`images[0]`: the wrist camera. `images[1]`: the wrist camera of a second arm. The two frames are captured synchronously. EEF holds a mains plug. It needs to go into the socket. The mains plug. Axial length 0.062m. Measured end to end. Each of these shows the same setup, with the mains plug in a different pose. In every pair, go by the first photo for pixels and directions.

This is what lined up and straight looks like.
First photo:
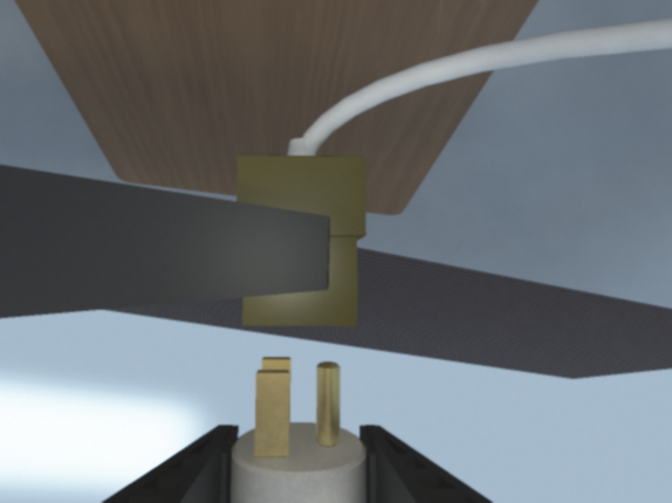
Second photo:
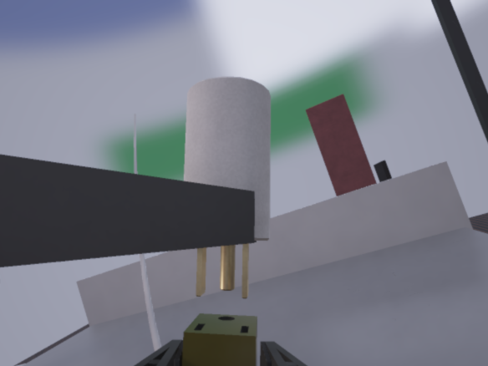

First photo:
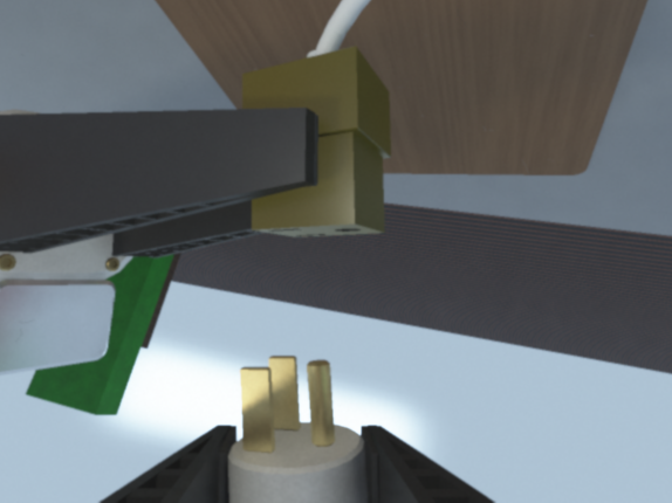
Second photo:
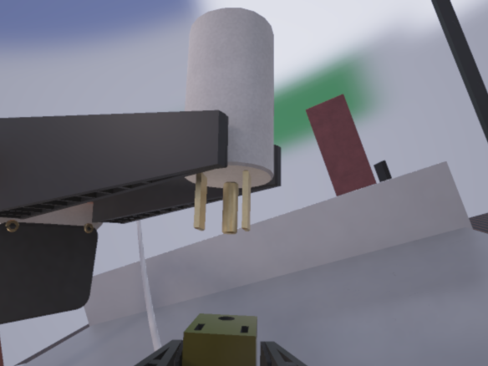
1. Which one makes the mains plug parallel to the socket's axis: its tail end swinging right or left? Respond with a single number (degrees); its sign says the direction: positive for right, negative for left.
-3
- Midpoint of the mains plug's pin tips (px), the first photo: [291, 361]

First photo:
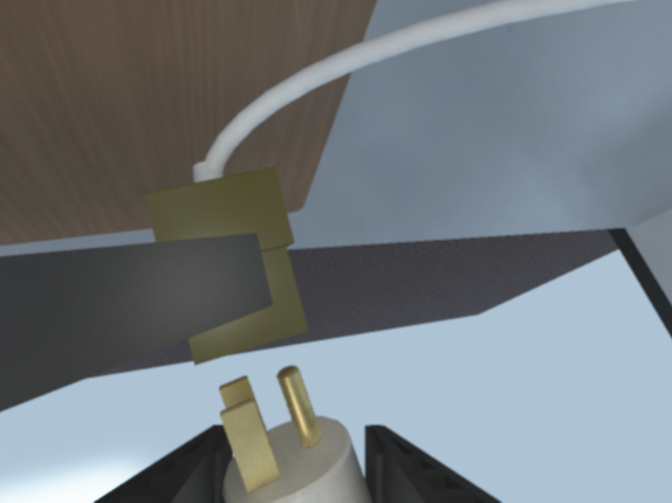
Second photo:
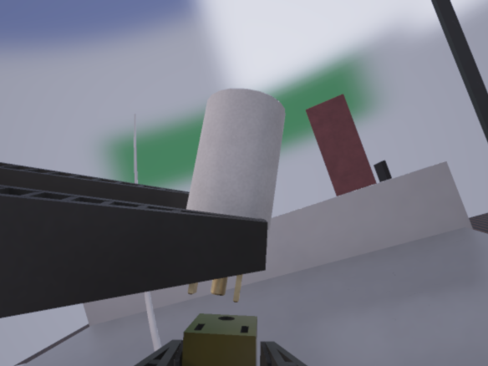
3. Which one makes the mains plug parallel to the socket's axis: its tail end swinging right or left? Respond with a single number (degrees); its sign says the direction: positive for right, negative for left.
-5
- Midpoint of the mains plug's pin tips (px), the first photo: [259, 381]

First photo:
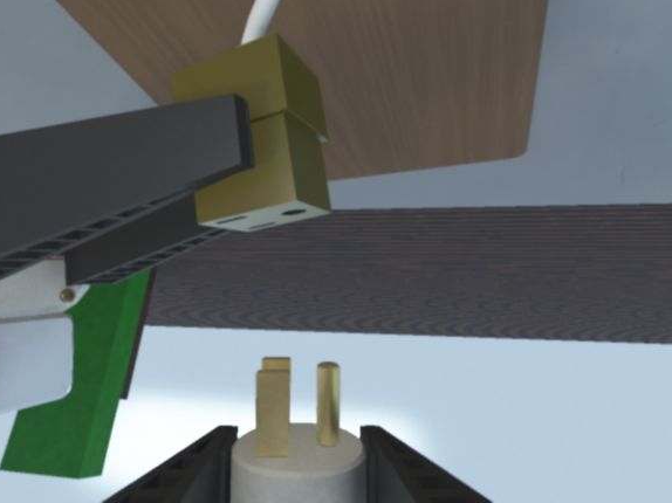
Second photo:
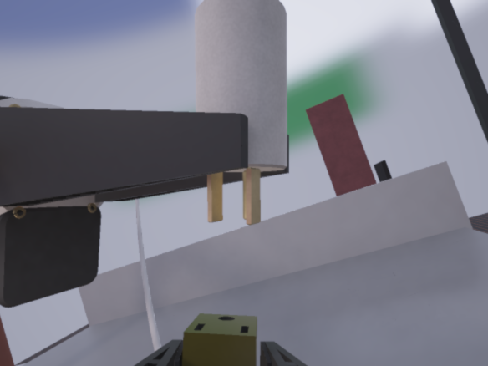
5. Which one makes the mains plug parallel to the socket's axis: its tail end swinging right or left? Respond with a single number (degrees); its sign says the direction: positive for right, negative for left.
9
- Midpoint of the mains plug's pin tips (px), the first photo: [299, 363]

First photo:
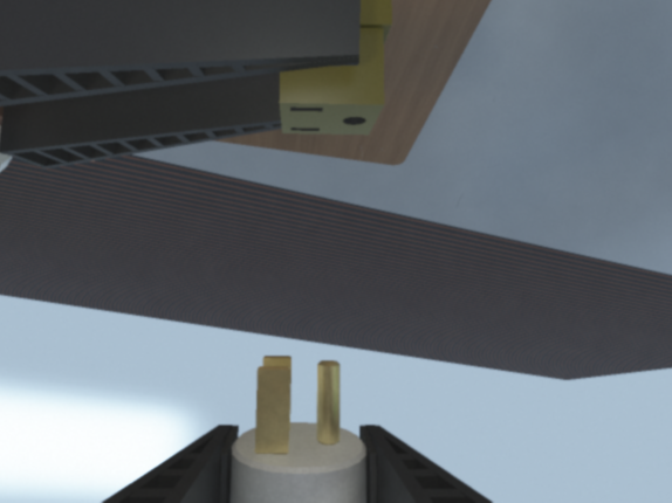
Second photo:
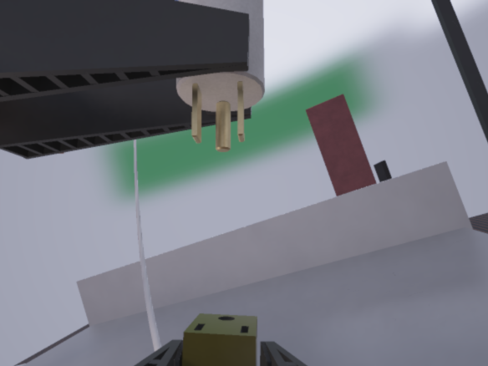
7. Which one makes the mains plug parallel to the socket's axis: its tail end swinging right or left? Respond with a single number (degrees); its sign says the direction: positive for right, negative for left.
0
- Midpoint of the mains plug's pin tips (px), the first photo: [300, 361]
